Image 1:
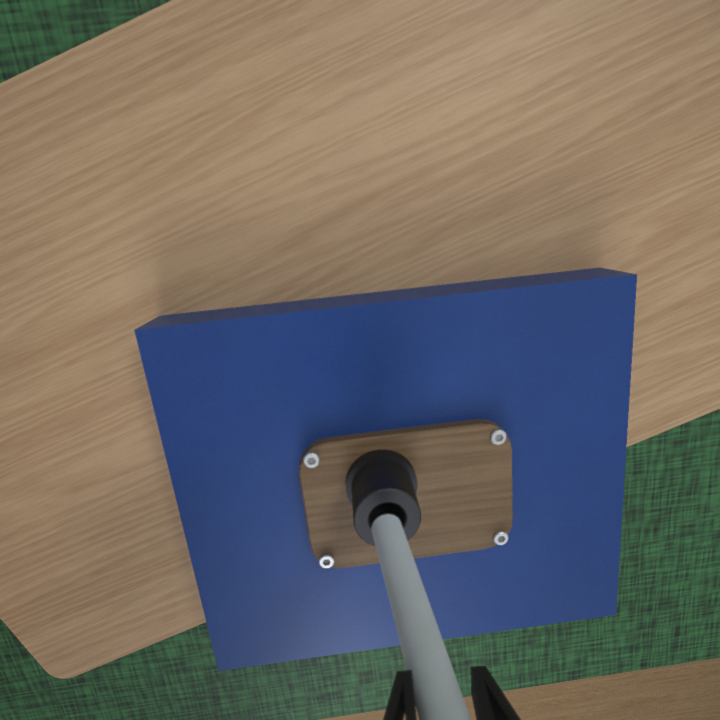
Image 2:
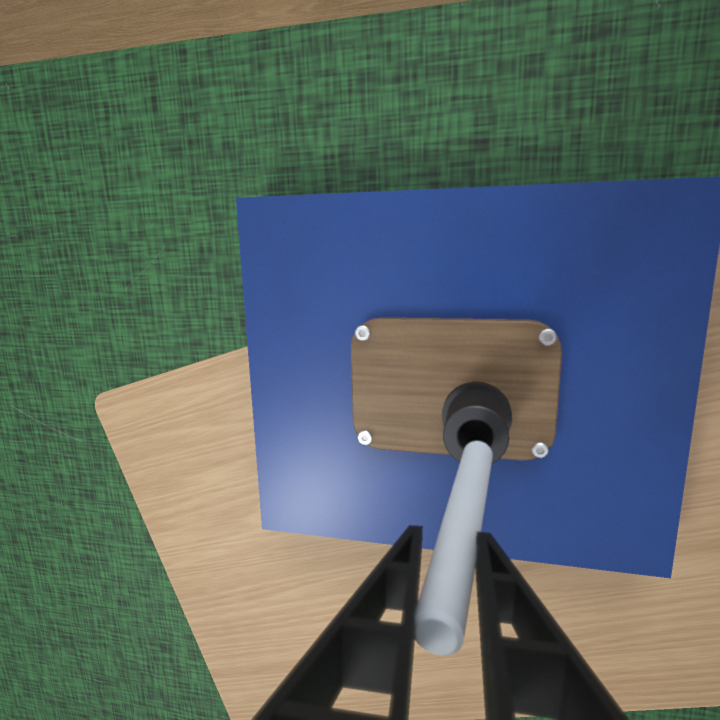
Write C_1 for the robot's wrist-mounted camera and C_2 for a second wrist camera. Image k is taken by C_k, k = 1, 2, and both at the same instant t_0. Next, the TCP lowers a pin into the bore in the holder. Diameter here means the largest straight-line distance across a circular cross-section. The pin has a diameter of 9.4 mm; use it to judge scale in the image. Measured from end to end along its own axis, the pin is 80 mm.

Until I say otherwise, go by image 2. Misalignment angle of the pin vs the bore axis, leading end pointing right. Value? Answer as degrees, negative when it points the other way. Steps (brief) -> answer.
Leading end at (478,453)
50 mm back along its center line: (458,539)
If it were straight, that would be at (475,542)
The difference has a component of 17.6 px left
At about 4.43 px/mm, that's 17.6 / 4.43 = 4.0 mm
Its tail end leans asin(4.0 / 50) = 5° that way, so its leading end points right
Answer: 5
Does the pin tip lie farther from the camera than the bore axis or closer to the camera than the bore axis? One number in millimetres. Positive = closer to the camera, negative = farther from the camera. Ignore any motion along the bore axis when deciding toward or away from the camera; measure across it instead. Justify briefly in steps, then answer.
Image 2: leading end at (478,453), bore at (475,437)
Image 1: leading end at (385,525), bore at (387,519)
Let g be the gap along the axis, d the offset away from image 2's camera, and s the offset to the right in image 2
s ≈ 1.0 mm
In image 2 it looks 5.1 mm out along the axis: 0.38 g + 0.93 d - 0.01 s = 5.1
In image 1 it looks 1.6 mm out along the axis: 0.58 g - 0.82 d - 0.05 s = 1.6
Solving: g = 6.7 mm, d = 2.7 mm
Answer: -2.7
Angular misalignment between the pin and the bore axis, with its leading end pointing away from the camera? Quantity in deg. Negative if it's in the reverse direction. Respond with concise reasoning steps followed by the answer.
If it were straight, the pin would be seen about 24° from end-on
It's seen about 24° from end-on
Its tail end leans 24 - 24 = 0°
Answer: 0
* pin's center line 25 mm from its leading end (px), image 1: (403,583)
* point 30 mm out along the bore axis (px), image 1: (399,587)
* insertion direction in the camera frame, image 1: [-0.07, -0.28, 0.96]
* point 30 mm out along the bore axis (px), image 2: (473,477)
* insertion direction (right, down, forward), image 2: [0.22, -0.23, 0.95]
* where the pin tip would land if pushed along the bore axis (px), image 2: (478,445)
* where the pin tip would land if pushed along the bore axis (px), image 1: (383,512)
